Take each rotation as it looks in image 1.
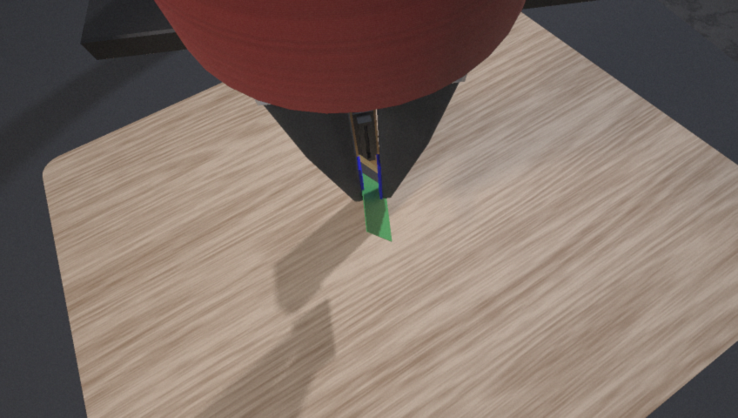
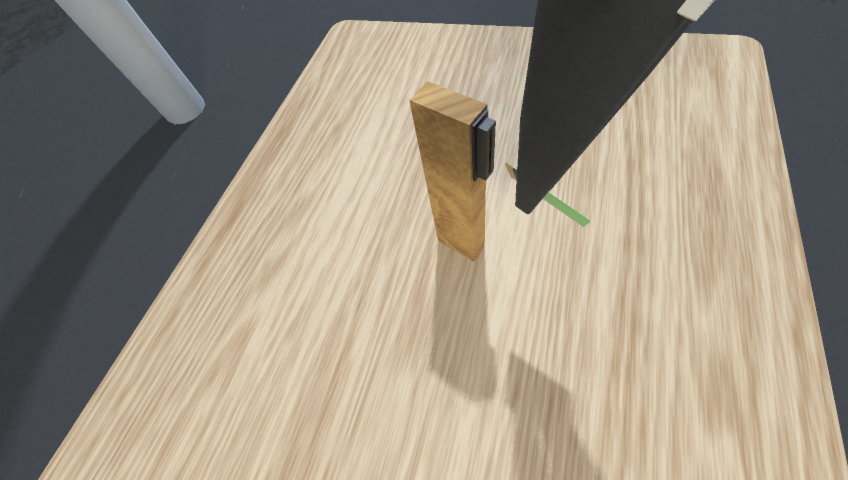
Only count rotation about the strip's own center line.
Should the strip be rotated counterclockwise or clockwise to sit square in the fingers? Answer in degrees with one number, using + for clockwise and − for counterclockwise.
+27

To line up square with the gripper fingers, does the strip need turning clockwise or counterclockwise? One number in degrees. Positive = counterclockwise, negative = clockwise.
-27
